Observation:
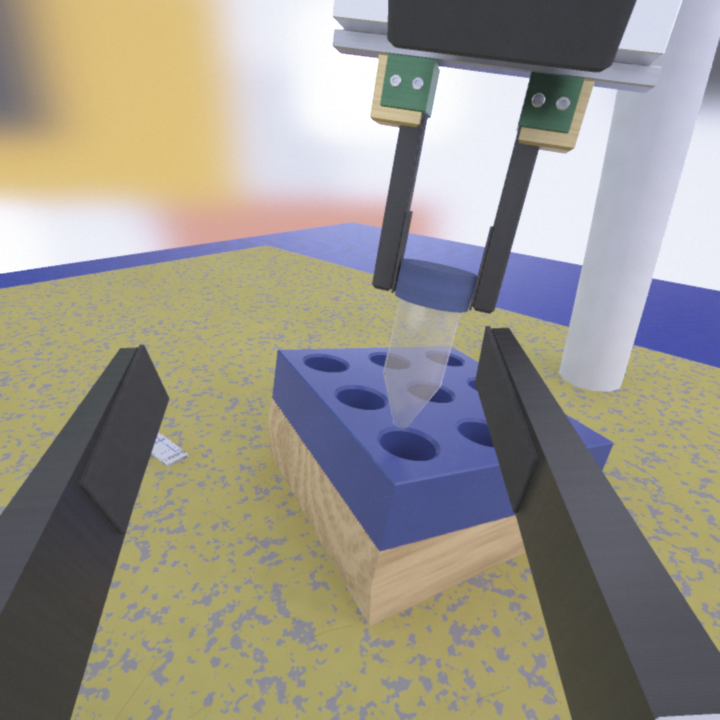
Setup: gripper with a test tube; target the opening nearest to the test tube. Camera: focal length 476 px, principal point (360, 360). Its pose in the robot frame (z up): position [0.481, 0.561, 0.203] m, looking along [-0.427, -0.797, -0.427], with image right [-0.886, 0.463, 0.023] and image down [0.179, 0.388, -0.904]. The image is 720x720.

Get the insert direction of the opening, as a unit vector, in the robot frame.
[0.16, 0.00, -0.99]
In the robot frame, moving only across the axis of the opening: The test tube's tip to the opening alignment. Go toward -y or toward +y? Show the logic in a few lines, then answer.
Move to the right ≈ 5.5 mm, along [-0.76, 0.63, -0.12]
Move away from the viewer ≈ 0.9 mm, along [-0.62, -0.77, -0.10]
y: 5.5 × 0.63 + 0.9 × -0.77 = 2.8 mm
Answer: +y
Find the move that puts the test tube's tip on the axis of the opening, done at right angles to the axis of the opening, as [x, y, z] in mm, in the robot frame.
[-4.8, 2.8, -0.8]
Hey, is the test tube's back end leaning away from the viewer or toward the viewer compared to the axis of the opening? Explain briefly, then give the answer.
If it were straight, the test tube would be seen about 63° from end-on
It's seen about 66° from end-on
Its back end leans 66 - 63 = 3° away from the viewer, so its tip points toward the viewer
Answer: away
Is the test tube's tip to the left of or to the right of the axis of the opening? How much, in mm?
5.5 mm left
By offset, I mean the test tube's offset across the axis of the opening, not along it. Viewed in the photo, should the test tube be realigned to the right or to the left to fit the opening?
Right
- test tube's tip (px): (400, 424)
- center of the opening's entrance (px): (408, 442)
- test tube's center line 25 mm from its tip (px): (412, 374)
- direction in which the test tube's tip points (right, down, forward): [-0.20, 0.93, 0.31]
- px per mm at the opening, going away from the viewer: 1.1
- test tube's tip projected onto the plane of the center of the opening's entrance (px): (396, 440)
